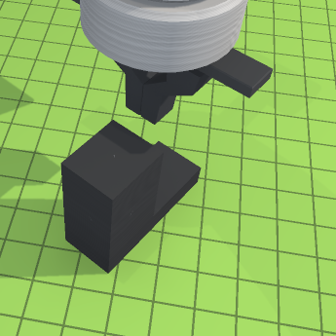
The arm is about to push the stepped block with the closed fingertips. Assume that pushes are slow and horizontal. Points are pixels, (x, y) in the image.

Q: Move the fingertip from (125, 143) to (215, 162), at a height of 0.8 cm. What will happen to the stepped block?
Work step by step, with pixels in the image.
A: In the image, it goes mostly right.
The center of mass is at (120, 196). Projected to the push's height, it's at (118, 217).
The push's line passes above the center of mass.
Pushing right, above the center of mass, turns it clockwise.
Answer: It slides, and turns clockwise by about 30° (seen from above).
